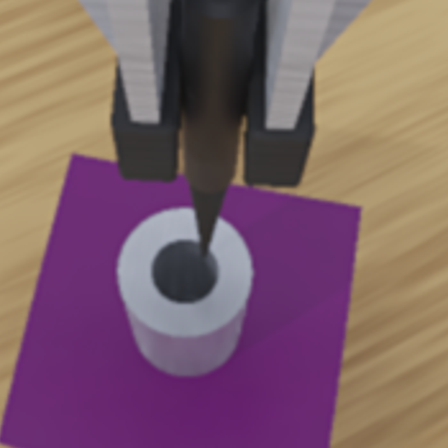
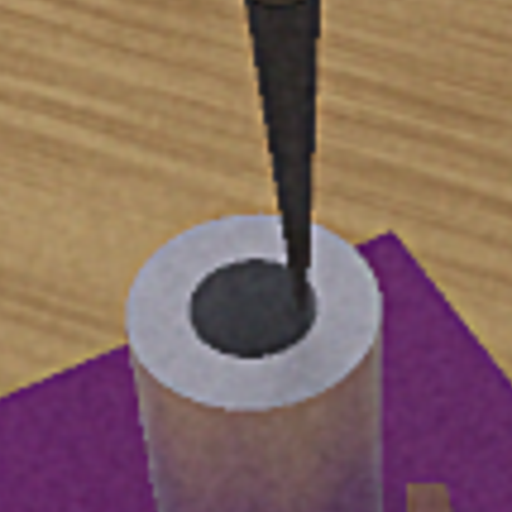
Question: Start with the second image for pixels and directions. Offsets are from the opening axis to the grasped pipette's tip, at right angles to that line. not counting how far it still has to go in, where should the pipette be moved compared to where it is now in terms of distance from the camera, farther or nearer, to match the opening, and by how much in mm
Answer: farther, 1.1 mm
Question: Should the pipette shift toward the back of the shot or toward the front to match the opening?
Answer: Toward the back
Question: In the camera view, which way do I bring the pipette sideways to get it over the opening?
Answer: To the left
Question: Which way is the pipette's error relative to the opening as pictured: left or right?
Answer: Right
